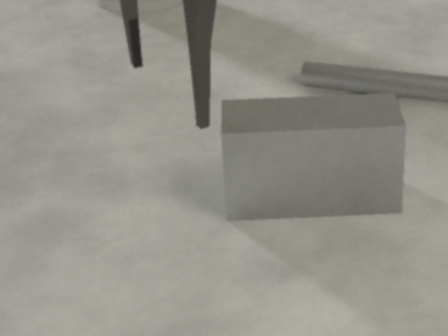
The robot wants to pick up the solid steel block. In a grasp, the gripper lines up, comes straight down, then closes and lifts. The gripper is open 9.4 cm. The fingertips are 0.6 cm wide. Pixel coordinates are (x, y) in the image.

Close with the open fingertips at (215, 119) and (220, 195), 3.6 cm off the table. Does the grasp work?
No
